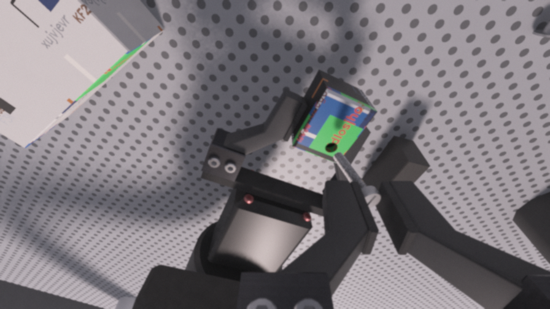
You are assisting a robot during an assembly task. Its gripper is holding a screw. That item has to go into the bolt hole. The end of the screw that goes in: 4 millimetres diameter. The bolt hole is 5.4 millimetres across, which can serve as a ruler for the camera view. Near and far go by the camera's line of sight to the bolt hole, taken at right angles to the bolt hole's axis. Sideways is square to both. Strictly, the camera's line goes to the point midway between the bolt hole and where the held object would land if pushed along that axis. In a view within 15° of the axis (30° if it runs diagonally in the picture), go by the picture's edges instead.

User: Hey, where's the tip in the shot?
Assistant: [337, 155]
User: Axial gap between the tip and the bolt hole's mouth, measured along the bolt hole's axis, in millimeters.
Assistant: 7.3 mm
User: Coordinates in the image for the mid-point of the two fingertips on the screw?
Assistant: [366, 192]
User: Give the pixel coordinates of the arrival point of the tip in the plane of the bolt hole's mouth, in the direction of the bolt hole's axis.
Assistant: [334, 145]
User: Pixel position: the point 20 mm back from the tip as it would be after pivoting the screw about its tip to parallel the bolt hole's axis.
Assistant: [349, 191]
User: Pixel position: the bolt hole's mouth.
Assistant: [331, 147]
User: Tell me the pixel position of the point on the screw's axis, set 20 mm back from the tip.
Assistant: [362, 190]
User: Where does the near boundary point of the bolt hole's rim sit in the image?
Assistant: [329, 142]
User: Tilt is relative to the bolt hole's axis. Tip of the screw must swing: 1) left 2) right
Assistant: 2
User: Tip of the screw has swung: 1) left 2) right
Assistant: 1
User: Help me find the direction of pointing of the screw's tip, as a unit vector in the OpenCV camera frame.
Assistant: [-0.22, -0.58, 0.78]
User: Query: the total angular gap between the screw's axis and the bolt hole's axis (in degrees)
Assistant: 13°
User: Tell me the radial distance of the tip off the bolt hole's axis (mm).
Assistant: 1.6 mm
